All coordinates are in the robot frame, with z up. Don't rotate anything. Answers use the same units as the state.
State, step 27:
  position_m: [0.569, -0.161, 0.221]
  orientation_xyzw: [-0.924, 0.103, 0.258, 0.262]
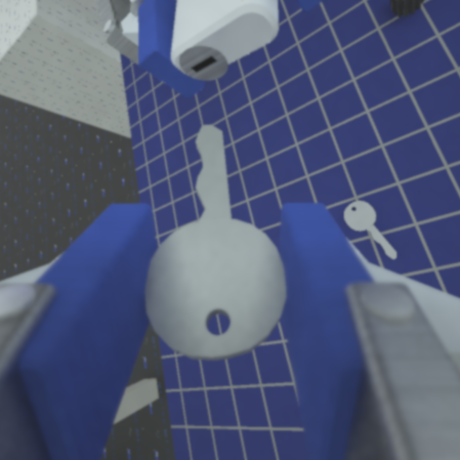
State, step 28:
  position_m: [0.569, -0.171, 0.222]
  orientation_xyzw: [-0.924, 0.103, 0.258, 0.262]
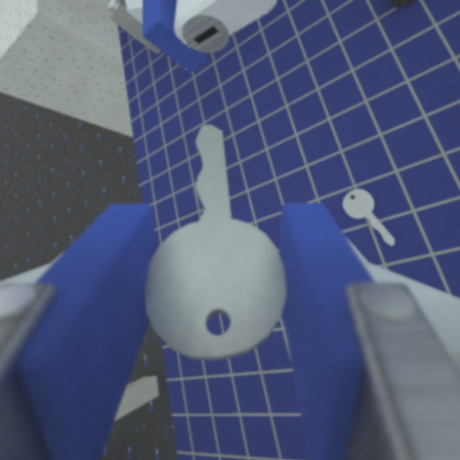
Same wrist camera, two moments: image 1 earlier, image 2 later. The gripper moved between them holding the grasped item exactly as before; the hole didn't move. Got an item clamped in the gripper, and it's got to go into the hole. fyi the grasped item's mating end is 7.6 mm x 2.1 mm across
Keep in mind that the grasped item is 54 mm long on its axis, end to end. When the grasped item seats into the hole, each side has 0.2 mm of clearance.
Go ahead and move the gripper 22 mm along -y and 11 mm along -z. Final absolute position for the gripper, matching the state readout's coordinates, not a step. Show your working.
Now at [0.569, -0.171, 0.222]
Move by [0.000, -0.022, -0.011]
x: 0.569 + 0.000 = 0.569
y: -0.171 - 0.022 = -0.193
z: 0.222 - 0.011 = 0.211
Answer: [0.569, -0.193, 0.211]
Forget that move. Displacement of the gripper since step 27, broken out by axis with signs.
[0.000, -0.010, 0.001]
